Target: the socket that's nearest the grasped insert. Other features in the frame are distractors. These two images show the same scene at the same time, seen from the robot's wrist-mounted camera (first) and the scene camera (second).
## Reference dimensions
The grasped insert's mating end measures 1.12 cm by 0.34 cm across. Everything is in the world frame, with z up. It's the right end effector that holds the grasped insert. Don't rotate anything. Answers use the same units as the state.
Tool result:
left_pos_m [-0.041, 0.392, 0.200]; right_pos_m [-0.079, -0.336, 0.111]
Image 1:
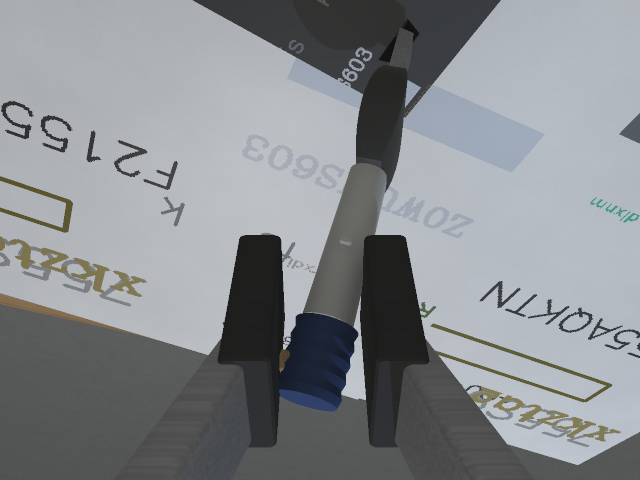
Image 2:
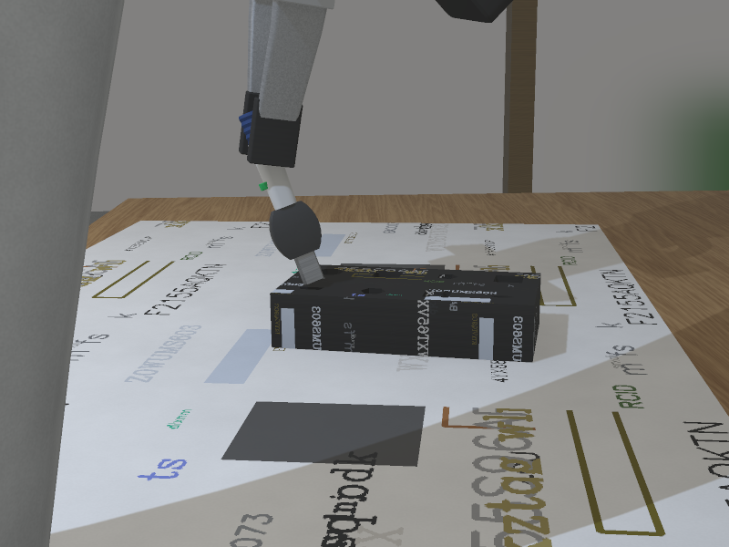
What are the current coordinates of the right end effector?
[-0.079, -0.336, 0.111]

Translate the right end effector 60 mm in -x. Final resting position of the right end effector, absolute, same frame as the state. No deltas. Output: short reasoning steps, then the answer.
Now at [-0.079, -0.336, 0.111]
Move by [-0.060, 0.000, 0.000]
x: -0.079 - 0.060 = -0.139
y: -0.336 + 0.000 = -0.336
z: 0.111 + 0.000 = 0.111
=> [-0.139, -0.336, 0.111]
